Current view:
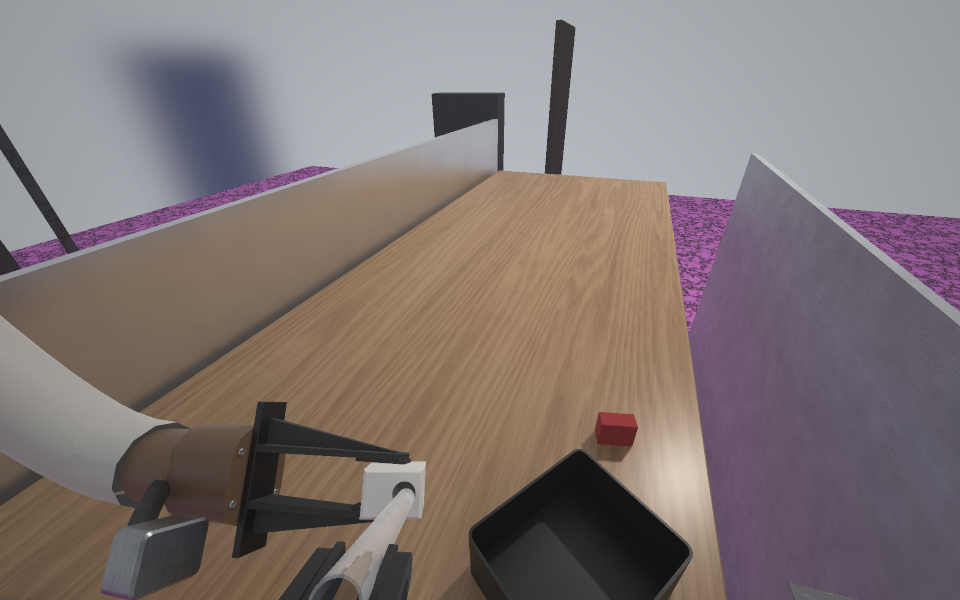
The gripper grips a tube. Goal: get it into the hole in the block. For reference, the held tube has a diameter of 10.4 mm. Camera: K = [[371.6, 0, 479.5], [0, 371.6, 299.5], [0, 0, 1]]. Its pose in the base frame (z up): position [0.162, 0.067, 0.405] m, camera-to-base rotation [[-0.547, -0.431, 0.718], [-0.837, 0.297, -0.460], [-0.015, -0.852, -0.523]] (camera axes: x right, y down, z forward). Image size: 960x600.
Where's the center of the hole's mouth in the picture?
(403, 494)
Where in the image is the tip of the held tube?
(405, 497)
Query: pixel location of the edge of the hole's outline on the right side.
(415, 493)
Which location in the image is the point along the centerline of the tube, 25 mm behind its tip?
(401, 503)
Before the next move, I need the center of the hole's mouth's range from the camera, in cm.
25.7 cm
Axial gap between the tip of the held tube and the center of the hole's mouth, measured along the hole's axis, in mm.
Can't tell exactly from nearly end-on: about 0 to 12 mm. A side view would settle it.
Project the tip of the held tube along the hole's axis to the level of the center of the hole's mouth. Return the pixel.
(405, 497)
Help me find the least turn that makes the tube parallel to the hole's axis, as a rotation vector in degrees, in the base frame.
[-4, -6, -1]
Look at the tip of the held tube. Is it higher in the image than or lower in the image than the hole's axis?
Lower
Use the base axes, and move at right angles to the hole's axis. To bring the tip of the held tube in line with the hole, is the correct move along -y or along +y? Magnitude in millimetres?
0.4 mm +y
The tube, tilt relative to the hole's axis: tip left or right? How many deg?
0°
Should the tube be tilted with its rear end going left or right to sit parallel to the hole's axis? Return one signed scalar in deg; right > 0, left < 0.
0
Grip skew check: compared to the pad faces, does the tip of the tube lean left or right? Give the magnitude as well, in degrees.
6° left
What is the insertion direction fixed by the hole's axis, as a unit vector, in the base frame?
[0.63, -0.29, -0.72]
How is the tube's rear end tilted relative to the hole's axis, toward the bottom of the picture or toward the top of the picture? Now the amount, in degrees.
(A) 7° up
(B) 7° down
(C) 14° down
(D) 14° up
A
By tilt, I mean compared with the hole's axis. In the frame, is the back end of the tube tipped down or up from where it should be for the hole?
up
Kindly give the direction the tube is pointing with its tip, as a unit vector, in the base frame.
[0.56, -0.23, -0.79]
